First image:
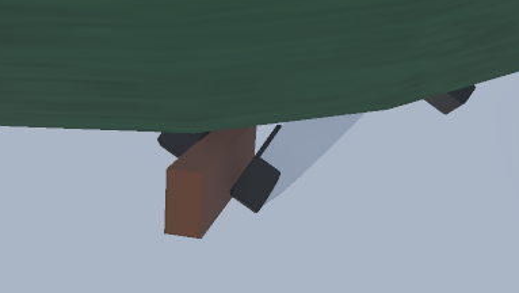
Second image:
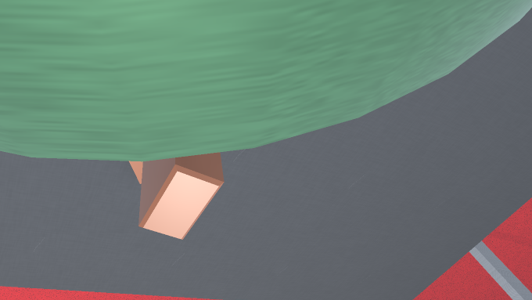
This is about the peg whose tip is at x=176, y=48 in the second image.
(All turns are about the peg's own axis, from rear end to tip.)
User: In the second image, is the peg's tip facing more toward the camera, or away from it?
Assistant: Away
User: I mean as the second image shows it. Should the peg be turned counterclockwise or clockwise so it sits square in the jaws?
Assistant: Counterclockwise
